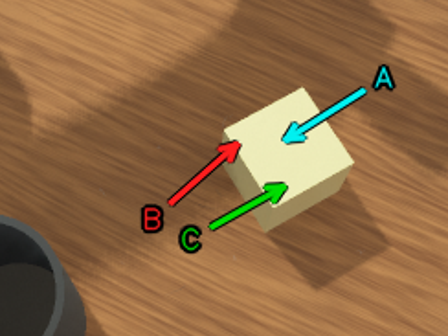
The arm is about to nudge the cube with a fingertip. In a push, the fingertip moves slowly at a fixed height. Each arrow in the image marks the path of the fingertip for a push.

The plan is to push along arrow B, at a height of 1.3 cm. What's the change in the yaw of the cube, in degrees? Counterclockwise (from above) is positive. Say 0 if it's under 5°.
-33
